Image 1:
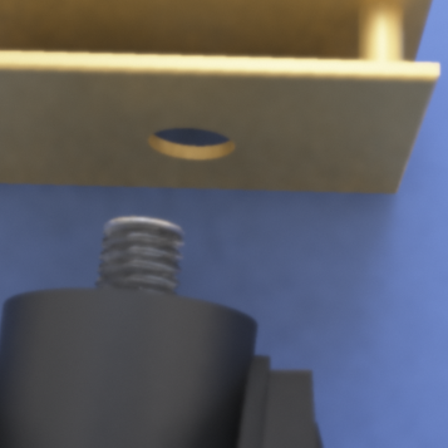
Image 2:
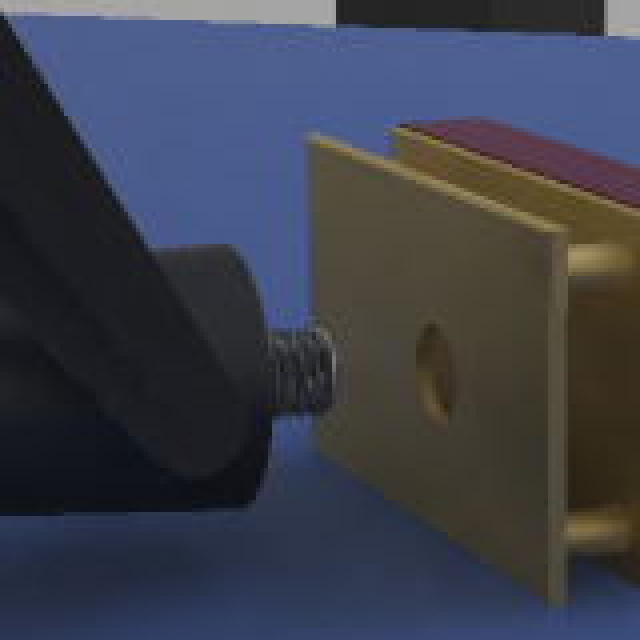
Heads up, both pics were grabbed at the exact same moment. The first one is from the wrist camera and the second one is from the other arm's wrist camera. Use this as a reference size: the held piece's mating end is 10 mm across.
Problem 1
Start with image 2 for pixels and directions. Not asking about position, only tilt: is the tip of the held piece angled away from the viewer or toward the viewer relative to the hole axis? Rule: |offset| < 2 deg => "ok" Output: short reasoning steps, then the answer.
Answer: Tip at (323, 371)
30 mm back along its center line: (55, 387)
If it were straight, that would be at (57, 401)
The difference has a component of 0.5 px away from the viewer
At about 2.53 px/mm, that's 0.5 / 2.53 = 0.2 mm
Its rear end leans asin(0.2 / 30) = 0° that way
Answer: ok
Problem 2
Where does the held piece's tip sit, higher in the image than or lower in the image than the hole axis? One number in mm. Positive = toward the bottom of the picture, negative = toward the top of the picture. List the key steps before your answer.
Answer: Tip at (323, 371), hole at (435, 373)
Gap along the axis ≈ 11.4 mm
Pushed straight in, it lands at (418, 360)
Its miss has a component of 15.4 px toward the top of the picture
Scale that way ≈ 9.1 px/mm
Offset = 15.4 / 9.1 = 1.7 mm
Answer: -1.7
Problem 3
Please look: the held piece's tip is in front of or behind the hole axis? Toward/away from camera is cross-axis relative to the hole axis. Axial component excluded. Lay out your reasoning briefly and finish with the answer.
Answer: Image 2: tip at (323, 371), hole at (435, 373)
Image 1: tip at (145, 229), hole at (191, 144)
Let g be the gap along the axis, d the offset away from image 2's camera, and s the offset downward in image 2
s ≈ -1.7 mm
In image 2 it looks 12.2 mm out along the axis: 0.92 g + 0.39 d = 12.2
In image 1 it looks -4.7 mm across the axis (right is positive): -0.92 d + 0.4 s = -4.7
Solving: g = 11.4 mm, d = 4.4 mm
Answer: behind
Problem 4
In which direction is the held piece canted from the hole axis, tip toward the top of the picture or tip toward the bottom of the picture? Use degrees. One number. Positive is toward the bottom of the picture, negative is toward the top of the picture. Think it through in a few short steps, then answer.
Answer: Tip at (323, 371)
30 mm back along its center line: (55, 387)
If it were straight, that would be at (57, 401)
The difference has a component of 13.5 px toward the top of the picture
At about 9.54 px/mm, that's 13.5 / 9.54 = 1.4 mm
Its rear end leans asin(1.4 / 30) = 3° that way, so its tip points toward the bottom of the picture
Answer: 3
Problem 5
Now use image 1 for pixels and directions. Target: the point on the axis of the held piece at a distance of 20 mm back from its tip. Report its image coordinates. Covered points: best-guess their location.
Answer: (123, 400)
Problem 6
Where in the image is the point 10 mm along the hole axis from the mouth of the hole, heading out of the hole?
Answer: (185, 220)
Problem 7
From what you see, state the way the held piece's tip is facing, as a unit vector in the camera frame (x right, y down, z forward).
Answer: [0.04, -0.91, 0.41]
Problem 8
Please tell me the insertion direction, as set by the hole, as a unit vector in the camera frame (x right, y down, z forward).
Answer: [0.02, -0.93, 0.37]
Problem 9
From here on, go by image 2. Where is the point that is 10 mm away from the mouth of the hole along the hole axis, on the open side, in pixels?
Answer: (351, 383)
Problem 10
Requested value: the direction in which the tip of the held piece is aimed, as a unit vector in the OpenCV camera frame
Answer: [0.92, -0.08, 0.38]
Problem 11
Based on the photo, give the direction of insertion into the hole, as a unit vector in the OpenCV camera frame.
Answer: [0.92, -0.13, 0.38]
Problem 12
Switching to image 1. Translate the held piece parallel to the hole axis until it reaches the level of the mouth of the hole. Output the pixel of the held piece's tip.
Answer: (153, 141)
